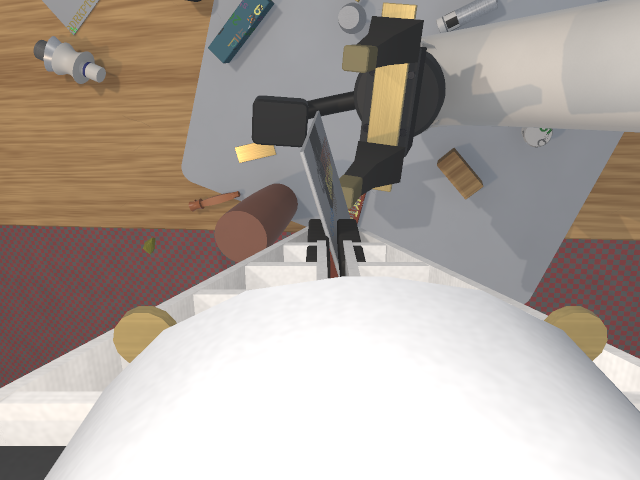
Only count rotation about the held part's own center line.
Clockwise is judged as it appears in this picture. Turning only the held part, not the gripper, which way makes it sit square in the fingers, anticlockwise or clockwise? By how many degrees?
clockwise, 17°
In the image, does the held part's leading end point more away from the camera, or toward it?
away
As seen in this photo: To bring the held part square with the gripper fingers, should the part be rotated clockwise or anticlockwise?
clockwise
